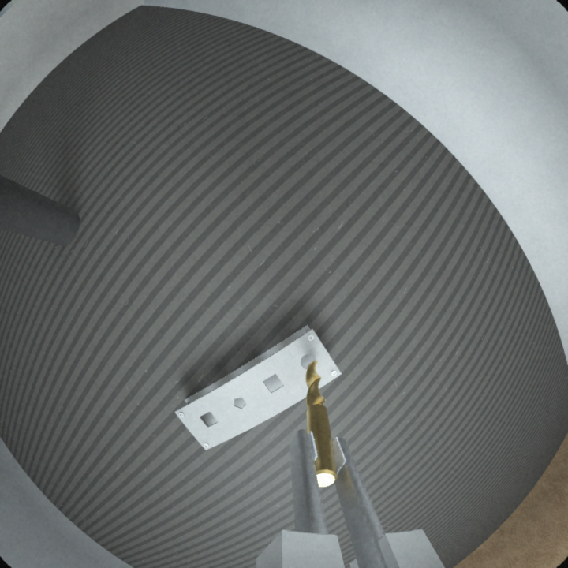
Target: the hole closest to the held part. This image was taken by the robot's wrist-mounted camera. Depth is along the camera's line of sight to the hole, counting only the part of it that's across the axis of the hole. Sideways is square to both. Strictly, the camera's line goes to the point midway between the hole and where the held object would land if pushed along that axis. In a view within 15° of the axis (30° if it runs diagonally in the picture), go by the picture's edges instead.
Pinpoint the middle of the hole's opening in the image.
(308,361)

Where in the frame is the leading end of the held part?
(312,365)

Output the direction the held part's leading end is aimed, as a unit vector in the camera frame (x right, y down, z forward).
[0.06, -0.11, 0.99]

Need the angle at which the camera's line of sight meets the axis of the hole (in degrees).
17

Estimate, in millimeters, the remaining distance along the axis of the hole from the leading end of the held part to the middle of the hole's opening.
Unclear from this far: about 0 to 9 mm. A closer look would help.

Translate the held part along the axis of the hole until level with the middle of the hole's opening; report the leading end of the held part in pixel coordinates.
(311,364)

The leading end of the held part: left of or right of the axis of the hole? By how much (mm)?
1 mm right

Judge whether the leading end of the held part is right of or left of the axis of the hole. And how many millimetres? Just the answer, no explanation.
1 mm right

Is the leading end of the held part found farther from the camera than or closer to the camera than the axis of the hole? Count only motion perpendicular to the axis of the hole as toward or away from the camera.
farther

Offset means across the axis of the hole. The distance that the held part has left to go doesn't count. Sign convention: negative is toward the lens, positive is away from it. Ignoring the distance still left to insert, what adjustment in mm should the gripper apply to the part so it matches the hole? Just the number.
-4

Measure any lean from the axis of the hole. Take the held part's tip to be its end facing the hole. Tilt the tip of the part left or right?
Left

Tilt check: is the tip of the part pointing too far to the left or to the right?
right

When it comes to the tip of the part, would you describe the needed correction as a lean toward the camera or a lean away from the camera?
Away

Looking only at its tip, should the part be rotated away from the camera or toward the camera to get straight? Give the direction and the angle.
Away from the camera, 5°
